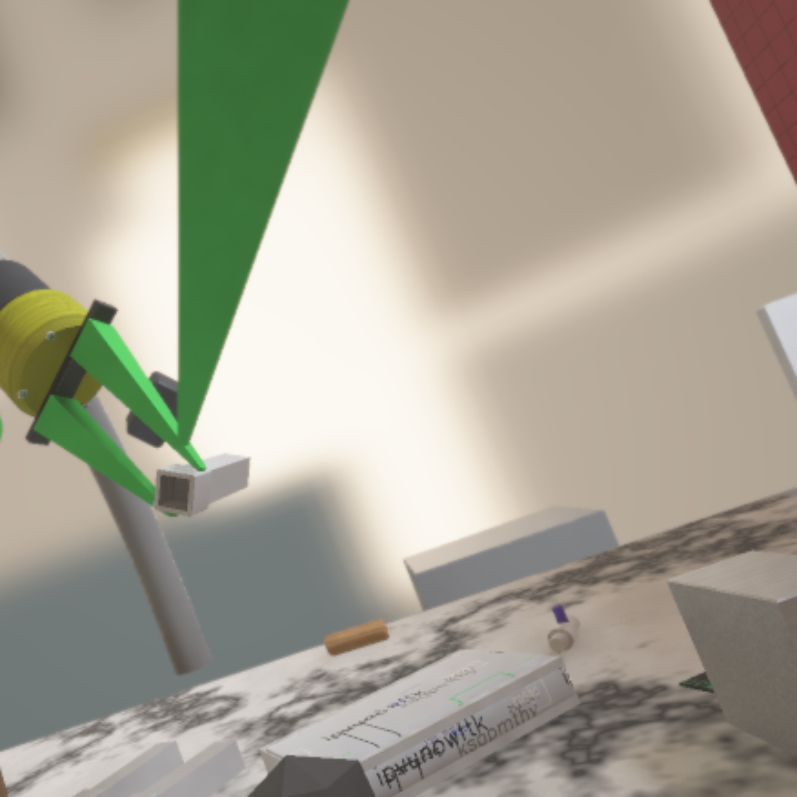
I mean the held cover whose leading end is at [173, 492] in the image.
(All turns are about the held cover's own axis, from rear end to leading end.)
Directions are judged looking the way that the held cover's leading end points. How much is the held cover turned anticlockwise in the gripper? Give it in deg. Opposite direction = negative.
-26

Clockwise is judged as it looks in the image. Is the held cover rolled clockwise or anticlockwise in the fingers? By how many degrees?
Anticlockwise, 26°

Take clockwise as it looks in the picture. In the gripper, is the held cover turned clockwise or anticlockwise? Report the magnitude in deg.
Anticlockwise, 26°

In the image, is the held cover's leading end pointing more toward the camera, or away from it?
Toward
